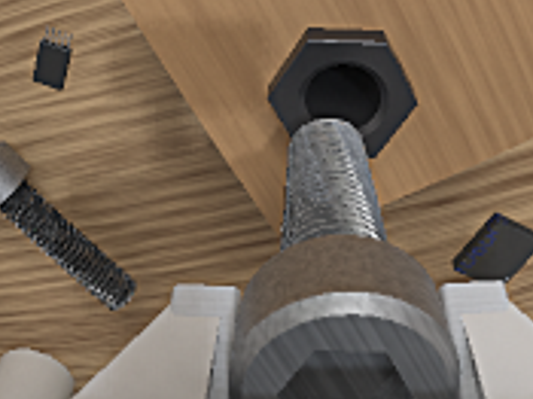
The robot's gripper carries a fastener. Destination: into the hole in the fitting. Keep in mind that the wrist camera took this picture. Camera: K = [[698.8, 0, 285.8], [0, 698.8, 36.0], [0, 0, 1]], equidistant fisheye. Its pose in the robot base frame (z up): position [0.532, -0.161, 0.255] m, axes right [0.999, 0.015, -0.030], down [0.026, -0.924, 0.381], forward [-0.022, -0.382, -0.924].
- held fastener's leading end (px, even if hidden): (326, 153)
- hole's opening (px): (343, 102)
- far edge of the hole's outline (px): (345, 135)
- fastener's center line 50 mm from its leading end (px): (334, 245)
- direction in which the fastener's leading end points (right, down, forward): [0.03, -0.18, 0.98]
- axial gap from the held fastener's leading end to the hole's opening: 16.5 mm
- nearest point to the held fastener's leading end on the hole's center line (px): (346, 133)
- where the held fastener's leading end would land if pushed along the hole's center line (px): (325, 121)
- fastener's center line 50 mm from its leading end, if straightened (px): (331, 289)
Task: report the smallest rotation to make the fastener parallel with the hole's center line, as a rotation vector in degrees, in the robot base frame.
[12, 0, 0]
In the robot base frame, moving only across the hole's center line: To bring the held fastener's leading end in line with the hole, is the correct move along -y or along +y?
+y
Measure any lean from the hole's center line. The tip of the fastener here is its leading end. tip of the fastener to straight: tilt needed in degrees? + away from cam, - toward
-12°
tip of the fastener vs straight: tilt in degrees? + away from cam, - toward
+12°
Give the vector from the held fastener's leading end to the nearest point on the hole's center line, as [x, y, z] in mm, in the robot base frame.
[4.6, 6.1, 0.0]
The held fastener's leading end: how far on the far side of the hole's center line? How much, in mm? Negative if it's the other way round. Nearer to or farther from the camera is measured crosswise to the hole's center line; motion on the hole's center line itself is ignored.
5.6
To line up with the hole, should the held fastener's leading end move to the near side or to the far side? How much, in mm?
near side, 5.6 mm
